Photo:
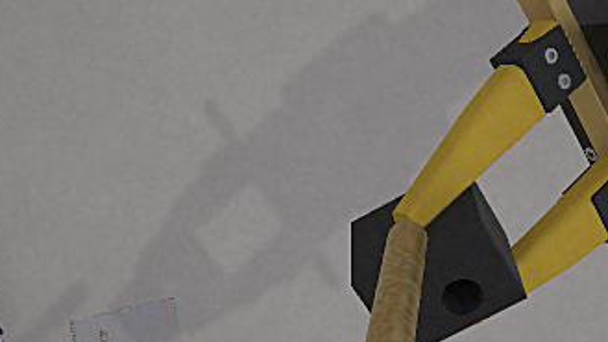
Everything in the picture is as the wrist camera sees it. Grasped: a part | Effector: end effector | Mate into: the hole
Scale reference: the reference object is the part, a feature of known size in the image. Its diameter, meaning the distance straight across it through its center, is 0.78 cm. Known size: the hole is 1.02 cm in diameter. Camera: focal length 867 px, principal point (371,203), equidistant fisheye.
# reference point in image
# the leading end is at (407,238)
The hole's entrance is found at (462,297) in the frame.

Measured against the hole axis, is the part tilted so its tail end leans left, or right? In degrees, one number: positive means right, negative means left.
-8

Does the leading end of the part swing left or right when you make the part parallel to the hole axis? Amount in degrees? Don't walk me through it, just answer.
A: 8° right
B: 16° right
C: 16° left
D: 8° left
D

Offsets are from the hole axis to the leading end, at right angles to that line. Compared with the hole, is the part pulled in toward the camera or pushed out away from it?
Pulled in

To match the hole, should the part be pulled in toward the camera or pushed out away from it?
Pushed out

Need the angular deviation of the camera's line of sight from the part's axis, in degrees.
28°

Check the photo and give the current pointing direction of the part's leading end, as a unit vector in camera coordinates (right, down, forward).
[0.12, -0.43, 0.90]

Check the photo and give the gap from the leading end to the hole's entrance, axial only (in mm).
26.7 mm

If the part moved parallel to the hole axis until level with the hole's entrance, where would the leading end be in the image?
(401,182)
